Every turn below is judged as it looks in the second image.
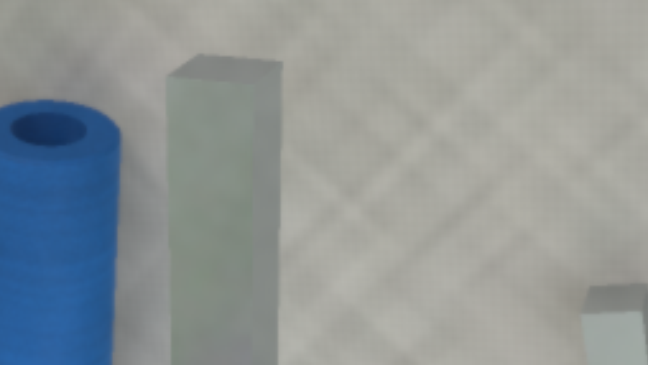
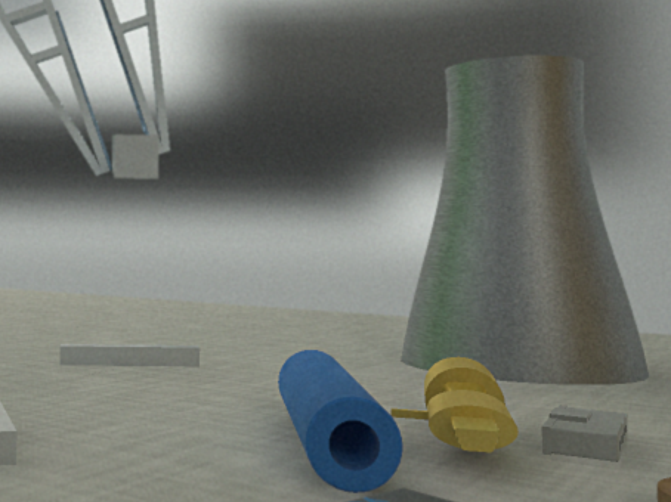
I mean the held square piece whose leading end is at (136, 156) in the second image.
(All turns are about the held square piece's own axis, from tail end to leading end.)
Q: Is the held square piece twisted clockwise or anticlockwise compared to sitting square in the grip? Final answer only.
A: Clockwise

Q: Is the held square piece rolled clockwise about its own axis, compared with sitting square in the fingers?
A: Yes
